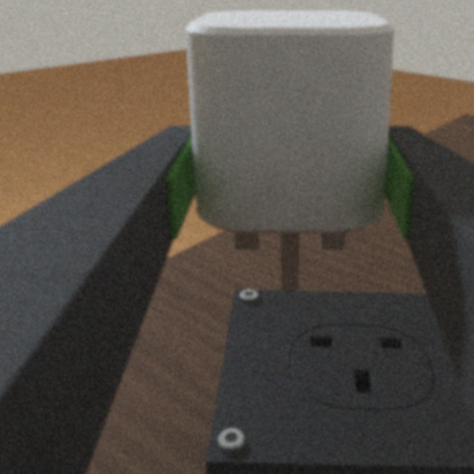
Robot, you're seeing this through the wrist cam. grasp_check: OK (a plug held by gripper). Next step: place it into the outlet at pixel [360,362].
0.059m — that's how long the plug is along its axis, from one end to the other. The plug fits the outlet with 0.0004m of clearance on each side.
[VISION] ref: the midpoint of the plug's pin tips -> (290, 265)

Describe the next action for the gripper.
Shift the plug 20 mm right and 20 mm farther from the camera. Then slide it straight in.
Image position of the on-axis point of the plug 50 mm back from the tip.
(290, 60)
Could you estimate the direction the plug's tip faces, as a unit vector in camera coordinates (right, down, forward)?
[0.00, 0.95, 0.32]
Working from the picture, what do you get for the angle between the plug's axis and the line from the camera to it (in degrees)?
60°
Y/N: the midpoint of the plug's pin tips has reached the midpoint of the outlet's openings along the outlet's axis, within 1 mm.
No
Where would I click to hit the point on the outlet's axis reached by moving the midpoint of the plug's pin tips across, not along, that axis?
(371, 234)
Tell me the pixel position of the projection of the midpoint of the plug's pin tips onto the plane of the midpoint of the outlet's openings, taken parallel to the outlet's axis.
(285, 405)
